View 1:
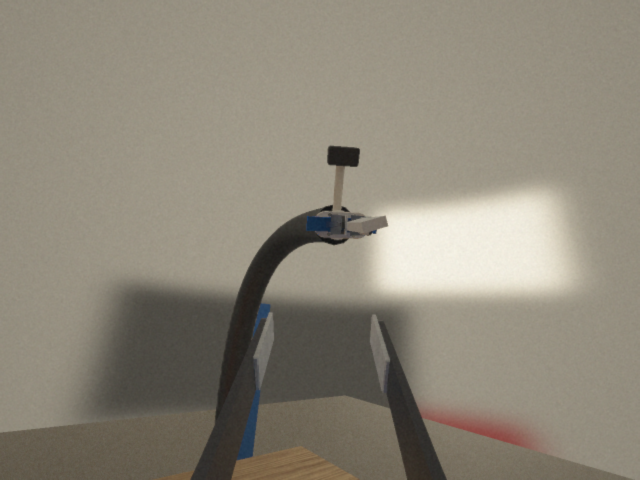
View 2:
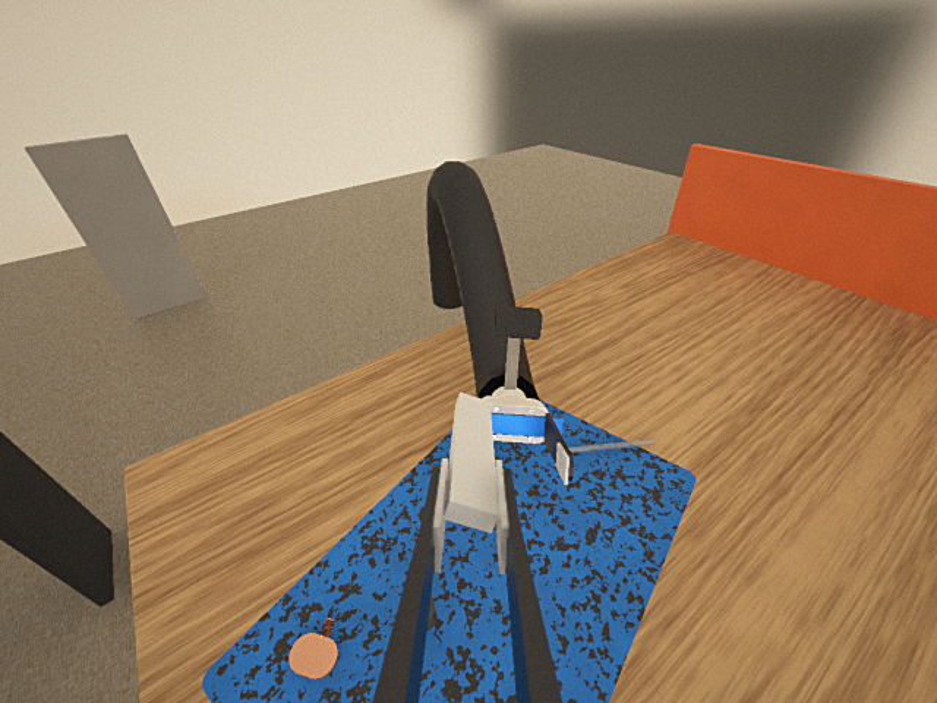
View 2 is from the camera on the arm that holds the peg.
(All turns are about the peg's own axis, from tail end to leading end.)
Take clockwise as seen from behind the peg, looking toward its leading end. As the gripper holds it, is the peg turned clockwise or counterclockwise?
Clockwise
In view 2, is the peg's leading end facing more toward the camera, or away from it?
Away
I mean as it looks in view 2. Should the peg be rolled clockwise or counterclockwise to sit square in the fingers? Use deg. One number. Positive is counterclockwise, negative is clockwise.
18
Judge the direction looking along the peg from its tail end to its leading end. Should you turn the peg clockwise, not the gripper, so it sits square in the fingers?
No
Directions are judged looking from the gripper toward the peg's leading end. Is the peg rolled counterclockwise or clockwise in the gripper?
Clockwise
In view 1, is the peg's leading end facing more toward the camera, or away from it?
Toward
